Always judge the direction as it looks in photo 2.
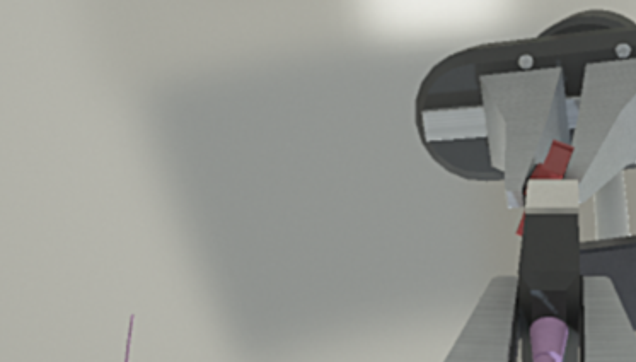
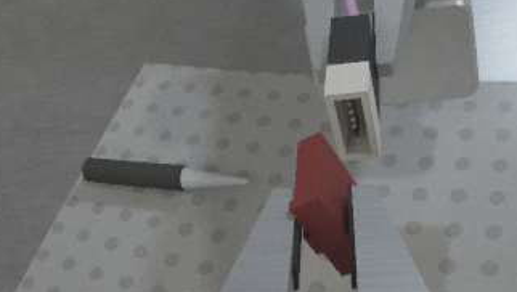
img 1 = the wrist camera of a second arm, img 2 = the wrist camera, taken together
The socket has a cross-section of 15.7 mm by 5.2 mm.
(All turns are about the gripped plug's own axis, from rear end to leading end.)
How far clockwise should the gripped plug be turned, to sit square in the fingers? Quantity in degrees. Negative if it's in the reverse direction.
27

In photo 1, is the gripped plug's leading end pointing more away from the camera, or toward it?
Toward
